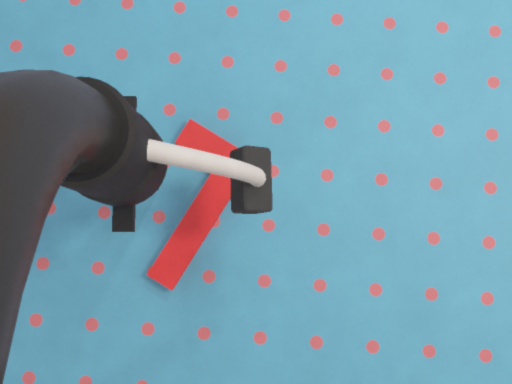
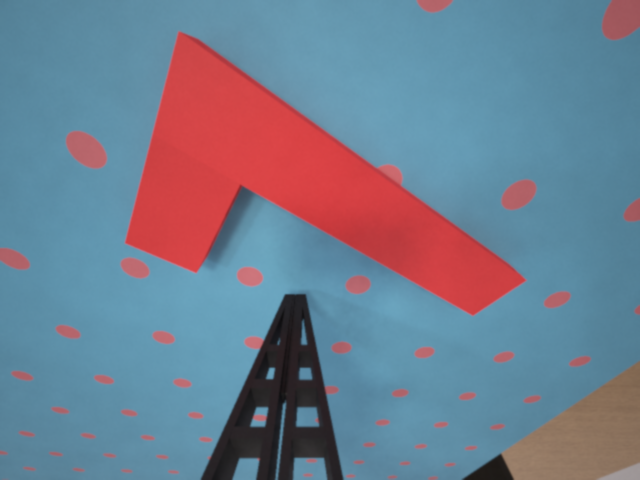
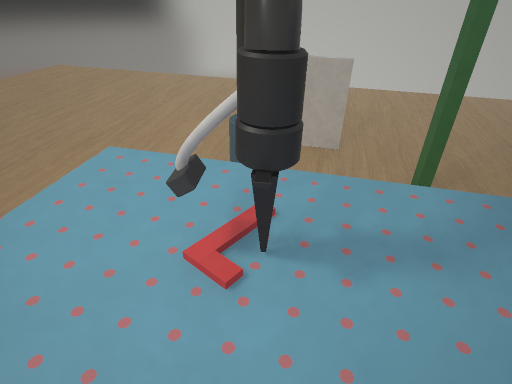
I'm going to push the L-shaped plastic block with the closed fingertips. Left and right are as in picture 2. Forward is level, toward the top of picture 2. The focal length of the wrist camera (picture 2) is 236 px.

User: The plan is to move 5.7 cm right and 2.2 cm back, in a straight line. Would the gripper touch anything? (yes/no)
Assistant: no

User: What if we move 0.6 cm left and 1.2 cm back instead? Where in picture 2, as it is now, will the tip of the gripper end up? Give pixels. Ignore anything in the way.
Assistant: (285, 315)

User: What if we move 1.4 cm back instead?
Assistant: (297, 317)
